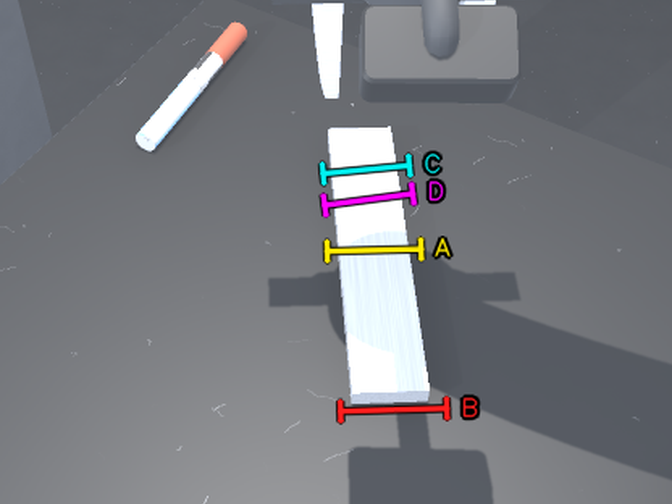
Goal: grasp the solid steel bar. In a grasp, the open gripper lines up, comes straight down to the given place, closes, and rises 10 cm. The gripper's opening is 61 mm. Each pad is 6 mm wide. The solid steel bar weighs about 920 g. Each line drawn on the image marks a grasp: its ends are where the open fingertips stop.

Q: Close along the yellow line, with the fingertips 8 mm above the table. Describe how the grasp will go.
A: It's held firmly, and lifts cleanly.
